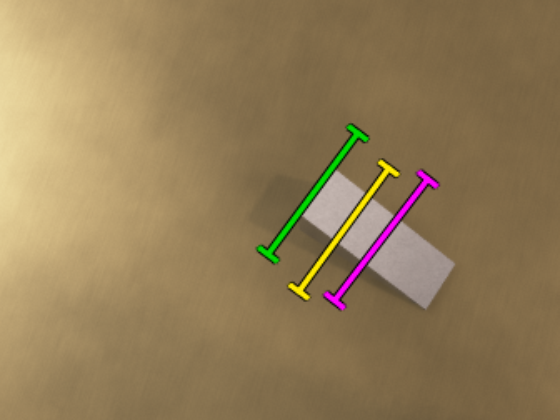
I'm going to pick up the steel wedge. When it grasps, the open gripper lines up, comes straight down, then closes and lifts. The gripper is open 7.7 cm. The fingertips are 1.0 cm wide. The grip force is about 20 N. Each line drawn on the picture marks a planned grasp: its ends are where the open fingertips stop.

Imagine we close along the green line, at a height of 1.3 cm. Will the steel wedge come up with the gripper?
No
